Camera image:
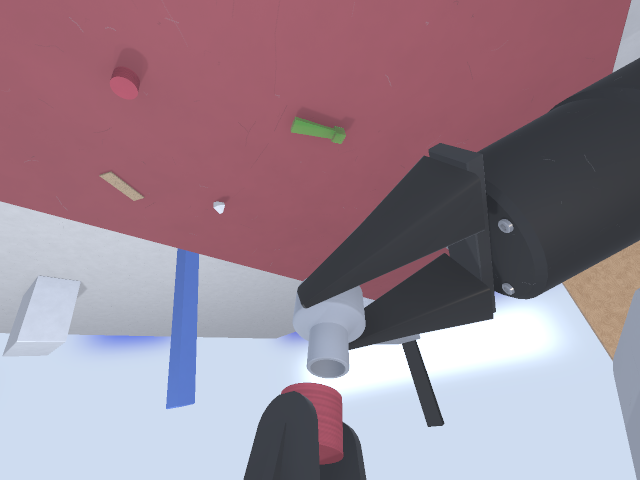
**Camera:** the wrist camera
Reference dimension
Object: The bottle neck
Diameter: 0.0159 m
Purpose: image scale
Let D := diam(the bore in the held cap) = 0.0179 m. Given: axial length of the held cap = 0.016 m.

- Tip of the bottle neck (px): (327, 368)
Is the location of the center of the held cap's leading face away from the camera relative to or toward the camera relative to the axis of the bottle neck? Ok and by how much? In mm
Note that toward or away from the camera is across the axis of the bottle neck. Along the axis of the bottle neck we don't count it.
3 mm toward
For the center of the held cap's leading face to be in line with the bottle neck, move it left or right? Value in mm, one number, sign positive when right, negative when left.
5
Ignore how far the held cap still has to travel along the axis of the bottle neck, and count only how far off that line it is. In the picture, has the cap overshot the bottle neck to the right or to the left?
It has overshot to the left.
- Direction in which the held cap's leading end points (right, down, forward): [0.06, -0.62, 0.78]
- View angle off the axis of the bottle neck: 63 degrees
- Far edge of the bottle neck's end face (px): (327, 378)
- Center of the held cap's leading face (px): (311, 396)
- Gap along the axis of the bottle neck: 11 mm
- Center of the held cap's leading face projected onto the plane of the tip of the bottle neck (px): (313, 363)
